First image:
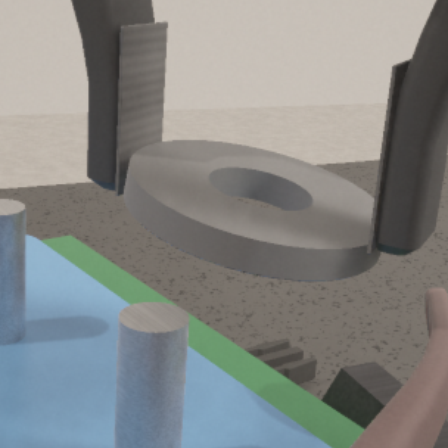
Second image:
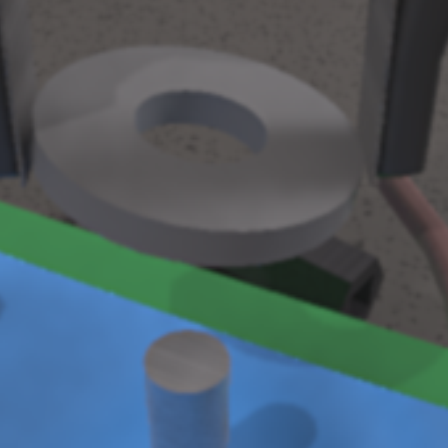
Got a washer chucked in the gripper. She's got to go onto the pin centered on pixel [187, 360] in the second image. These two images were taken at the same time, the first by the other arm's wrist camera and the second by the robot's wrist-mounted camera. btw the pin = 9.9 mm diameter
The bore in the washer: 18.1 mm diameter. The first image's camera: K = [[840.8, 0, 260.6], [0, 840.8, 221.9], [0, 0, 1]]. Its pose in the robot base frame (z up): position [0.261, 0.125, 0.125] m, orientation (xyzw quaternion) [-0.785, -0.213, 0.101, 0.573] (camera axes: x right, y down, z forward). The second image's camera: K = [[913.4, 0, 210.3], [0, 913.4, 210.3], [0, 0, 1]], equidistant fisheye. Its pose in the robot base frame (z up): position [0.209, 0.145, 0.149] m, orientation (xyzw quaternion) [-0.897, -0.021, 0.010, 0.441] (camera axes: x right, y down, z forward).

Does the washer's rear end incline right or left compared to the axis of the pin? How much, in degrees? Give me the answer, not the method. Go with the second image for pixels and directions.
9° right
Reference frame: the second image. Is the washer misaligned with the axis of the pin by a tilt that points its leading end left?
Yes
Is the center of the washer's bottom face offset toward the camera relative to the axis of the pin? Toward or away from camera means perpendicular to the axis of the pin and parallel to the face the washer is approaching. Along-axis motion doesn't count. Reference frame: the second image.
No
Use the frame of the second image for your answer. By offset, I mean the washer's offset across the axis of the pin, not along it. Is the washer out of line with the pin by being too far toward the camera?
No
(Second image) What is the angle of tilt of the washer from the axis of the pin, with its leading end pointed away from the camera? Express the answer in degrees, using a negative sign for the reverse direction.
0
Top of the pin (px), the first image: x=154, y=316
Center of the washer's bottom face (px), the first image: x=253, y=218
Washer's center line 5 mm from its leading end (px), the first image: x=260, y=191
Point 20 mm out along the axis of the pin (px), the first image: x=160, y=180
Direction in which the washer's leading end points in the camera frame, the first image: [-0.23, 0.90, 0.37]
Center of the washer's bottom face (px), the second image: x=194, y=159
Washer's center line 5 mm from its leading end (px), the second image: x=200, y=128
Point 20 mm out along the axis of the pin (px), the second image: x=183, y=222
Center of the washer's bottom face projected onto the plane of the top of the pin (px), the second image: x=195, y=196
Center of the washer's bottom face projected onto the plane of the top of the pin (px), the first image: x=250, y=252
